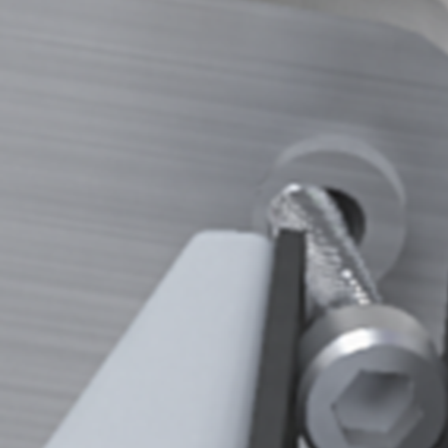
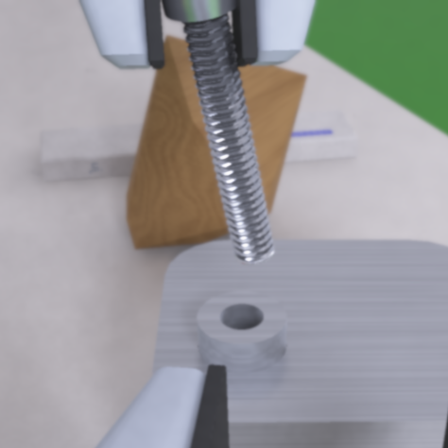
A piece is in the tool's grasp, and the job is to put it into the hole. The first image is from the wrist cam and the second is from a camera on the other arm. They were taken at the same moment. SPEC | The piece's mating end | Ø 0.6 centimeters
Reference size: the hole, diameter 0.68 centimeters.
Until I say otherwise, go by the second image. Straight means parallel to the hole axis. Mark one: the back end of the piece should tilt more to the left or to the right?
right
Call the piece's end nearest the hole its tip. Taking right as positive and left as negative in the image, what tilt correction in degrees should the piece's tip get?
-10°
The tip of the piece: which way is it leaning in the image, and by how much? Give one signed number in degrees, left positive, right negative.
-10°
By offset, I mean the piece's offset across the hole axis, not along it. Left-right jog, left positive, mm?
2.1 mm
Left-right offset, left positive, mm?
-2.1 mm
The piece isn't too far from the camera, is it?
No, it isn't.
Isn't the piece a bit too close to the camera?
Yes
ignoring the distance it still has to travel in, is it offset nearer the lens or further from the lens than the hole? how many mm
nearer the lens, 4.2 mm
